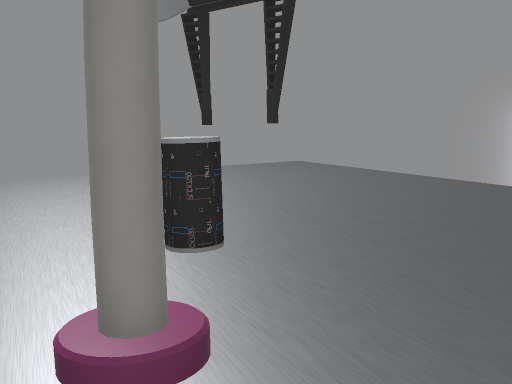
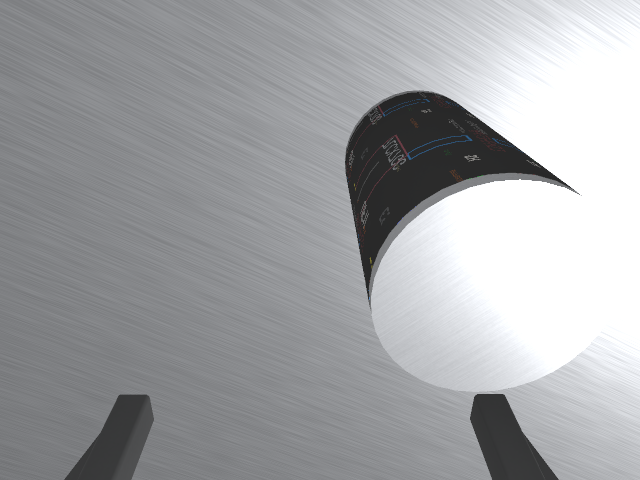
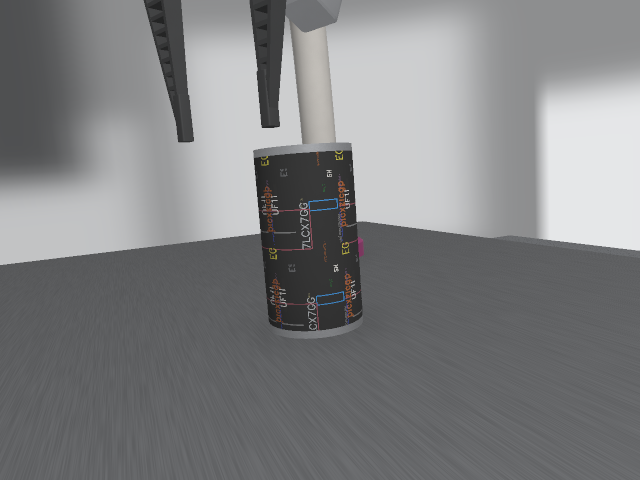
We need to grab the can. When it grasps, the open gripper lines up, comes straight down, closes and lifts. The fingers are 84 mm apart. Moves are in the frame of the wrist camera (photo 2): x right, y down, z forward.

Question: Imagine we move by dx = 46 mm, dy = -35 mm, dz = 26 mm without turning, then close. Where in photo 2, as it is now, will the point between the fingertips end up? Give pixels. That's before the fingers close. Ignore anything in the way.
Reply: (460, 269)

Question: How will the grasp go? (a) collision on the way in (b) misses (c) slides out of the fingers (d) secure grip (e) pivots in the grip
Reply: d

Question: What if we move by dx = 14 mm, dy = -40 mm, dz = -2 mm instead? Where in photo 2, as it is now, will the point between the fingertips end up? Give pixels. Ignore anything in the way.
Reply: (367, 256)

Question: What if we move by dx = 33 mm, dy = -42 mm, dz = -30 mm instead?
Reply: (471, 250)

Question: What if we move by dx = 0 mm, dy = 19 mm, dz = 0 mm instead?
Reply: (312, 479)

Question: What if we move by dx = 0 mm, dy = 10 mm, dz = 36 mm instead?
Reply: (314, 400)
